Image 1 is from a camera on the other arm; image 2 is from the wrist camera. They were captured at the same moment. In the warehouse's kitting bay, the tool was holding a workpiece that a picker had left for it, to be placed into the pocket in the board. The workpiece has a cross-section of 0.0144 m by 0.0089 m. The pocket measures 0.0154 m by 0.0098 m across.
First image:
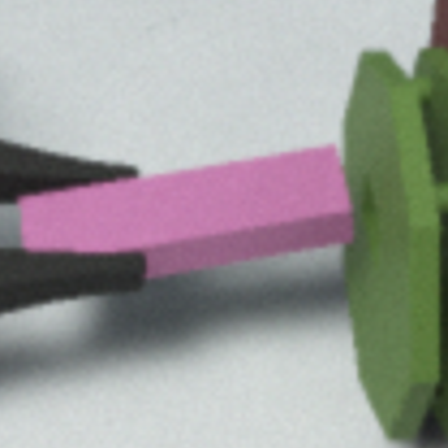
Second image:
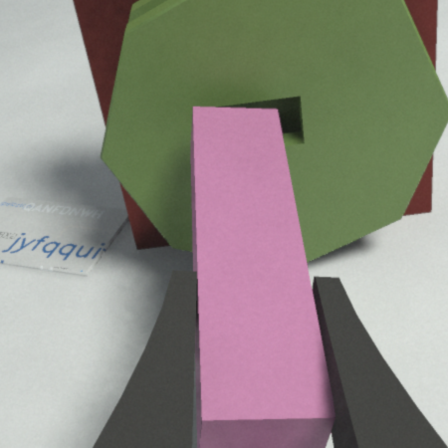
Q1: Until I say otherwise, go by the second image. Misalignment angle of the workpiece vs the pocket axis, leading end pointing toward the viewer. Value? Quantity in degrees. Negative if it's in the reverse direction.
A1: 10

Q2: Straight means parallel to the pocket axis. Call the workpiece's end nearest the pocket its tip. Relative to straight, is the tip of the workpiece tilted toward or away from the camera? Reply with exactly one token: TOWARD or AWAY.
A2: TOWARD

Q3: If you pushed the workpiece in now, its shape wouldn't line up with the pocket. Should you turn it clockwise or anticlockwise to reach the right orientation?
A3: Turn it anticlockwise.

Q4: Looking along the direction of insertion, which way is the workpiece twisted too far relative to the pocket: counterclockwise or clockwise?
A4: clockwise

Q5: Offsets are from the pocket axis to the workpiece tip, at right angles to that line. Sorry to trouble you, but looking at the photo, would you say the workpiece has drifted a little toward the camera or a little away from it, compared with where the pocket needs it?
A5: toward

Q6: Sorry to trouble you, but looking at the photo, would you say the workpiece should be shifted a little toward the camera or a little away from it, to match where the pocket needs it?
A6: away
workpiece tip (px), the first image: [345, 192]
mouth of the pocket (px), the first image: [371, 220]
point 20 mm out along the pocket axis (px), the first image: [255, 225]
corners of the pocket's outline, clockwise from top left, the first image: [365, 168], [381, 228], [376, 273], [361, 212]
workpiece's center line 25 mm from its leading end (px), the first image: [202, 217]
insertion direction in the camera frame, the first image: [0.99, -0.02, 0.10]
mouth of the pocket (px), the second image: [260, 125]
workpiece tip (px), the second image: [233, 128]
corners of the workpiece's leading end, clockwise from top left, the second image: [192, 106], [277, 109], [271, 149], [190, 146]
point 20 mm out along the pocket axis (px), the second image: [269, 187]
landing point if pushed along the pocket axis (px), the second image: [232, 118]
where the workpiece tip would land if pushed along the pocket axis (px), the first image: [367, 191]

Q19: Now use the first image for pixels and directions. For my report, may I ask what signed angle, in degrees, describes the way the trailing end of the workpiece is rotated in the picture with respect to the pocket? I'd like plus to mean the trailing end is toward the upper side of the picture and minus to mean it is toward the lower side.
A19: -7°

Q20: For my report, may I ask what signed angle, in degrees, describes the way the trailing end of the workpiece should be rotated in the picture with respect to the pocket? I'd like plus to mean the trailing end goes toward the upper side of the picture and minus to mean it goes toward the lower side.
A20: +7°
